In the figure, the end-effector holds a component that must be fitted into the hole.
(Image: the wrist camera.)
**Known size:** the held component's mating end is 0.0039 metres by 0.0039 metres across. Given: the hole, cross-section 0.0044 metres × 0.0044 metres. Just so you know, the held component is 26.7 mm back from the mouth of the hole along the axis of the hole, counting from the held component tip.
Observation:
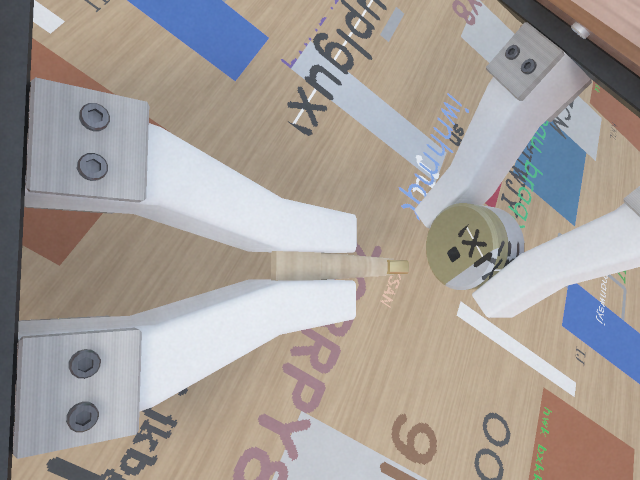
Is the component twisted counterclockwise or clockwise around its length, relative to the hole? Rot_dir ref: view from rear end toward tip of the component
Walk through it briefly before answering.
Across its tip, its midline runs from (404, 260) to (404, 273)
Matched to the hole, that would run from (401, 261) to (406, 272)
So it's rolled about 31° clockwise
Final answer: clockwise
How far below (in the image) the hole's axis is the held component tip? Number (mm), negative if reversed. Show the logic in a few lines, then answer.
Tip at (404, 267), hole at (453, 254)
Gap along the axis ≈ 26.7 mm
Pushed straight in, it lands at (461, 267)
Its miss has a component of 13.0 px down in the image
Scale that way ≈ 3.06 px/mm
Offset = 13.0 / 3.06 = 4.2 mm
Final answer: 4.2
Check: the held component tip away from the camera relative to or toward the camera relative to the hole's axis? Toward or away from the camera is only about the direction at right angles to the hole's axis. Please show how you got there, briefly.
Tip at (404, 267), hole at (453, 254)
Gap along the axis ≈ 26.7 mm
Pushed straight in, it lands at (461, 267)
Its miss has a component of 8.2 px toward the camera
Scale that way ≈ 2.52 px/mm
Offset = 8.2 / 2.52 = 3.3 mm
Final answer: toward
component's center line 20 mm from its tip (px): (350, 266)
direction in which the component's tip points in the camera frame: [0.80, 0.04, 0.60]
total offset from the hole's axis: 5.4 mm
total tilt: 0°
